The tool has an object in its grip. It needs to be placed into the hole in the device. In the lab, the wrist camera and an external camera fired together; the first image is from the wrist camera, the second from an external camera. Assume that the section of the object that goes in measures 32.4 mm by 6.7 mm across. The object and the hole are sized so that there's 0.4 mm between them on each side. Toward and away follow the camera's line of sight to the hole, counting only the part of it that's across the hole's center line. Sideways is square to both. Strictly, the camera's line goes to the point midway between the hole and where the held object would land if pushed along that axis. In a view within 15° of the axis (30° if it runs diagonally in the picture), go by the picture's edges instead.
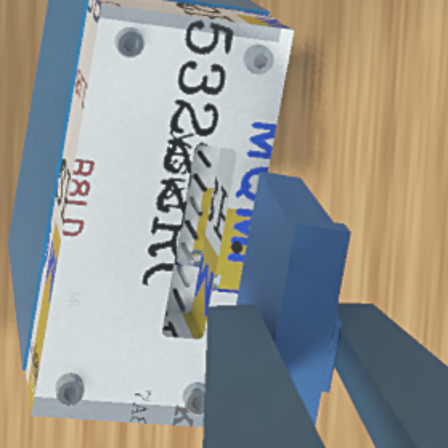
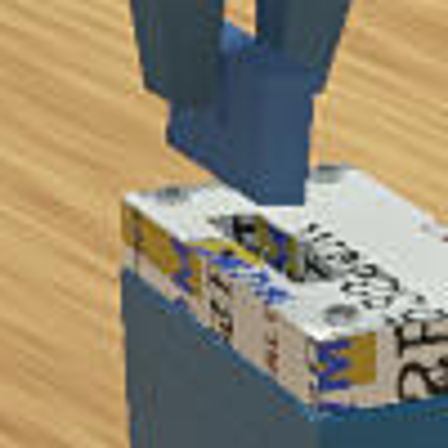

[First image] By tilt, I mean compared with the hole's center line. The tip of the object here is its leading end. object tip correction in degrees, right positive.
-5
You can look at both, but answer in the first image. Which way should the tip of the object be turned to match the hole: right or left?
Left
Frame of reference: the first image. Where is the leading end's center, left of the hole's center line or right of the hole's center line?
right
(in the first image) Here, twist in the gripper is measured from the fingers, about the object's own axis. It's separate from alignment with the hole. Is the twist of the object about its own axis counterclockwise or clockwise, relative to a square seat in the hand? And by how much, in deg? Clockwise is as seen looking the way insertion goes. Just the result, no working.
11 degrees clockwise
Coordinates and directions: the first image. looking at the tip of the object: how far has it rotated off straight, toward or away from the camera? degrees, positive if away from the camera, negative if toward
+5°
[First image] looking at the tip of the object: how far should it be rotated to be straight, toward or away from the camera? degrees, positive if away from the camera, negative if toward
-5°
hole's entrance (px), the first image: [199, 243]
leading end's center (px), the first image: [262, 276]
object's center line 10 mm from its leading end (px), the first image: [284, 320]
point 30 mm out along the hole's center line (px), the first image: [280, 384]
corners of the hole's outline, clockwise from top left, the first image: [195, 144], [237, 149], [203, 339], [160, 336]
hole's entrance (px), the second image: [276, 247]
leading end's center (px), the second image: [234, 175]
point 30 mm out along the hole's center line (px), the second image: [266, 13]
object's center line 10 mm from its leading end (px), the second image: [240, 96]
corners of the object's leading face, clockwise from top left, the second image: [164, 144], [212, 143], [307, 207], [257, 207]
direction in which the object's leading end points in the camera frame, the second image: [-0.10, 0.90, 0.43]
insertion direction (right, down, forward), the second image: [0.02, 0.88, 0.47]
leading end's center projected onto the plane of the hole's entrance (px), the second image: [238, 257]
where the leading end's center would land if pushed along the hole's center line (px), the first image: [235, 235]
